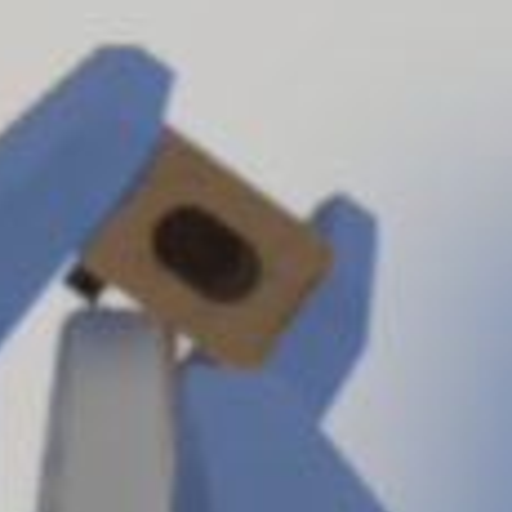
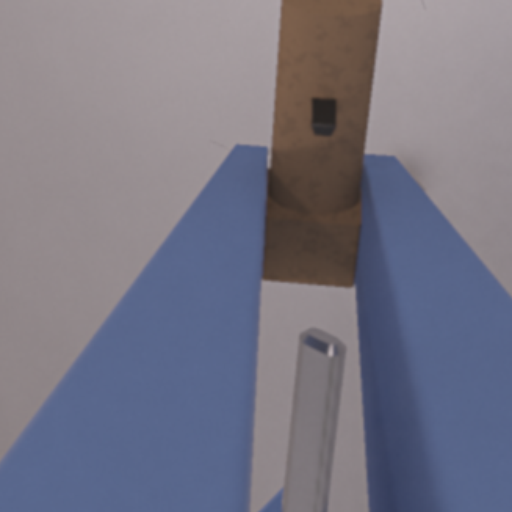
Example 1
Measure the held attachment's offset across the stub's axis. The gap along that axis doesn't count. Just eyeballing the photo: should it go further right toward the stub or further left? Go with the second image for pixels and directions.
It should go further right.
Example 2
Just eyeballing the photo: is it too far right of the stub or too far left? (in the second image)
It's too far left.
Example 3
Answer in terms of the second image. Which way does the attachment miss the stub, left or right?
left
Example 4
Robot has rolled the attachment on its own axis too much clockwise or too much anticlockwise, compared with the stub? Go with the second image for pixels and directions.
anticlockwise
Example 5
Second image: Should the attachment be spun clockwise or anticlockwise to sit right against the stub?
clockwise
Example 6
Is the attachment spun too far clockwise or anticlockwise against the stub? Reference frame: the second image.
anticlockwise
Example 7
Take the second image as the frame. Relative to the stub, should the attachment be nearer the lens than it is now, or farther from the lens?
Nearer
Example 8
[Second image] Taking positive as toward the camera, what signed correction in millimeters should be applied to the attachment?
+3.3 mm
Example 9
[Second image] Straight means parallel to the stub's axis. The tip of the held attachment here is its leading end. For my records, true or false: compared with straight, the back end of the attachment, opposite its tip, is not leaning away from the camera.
True
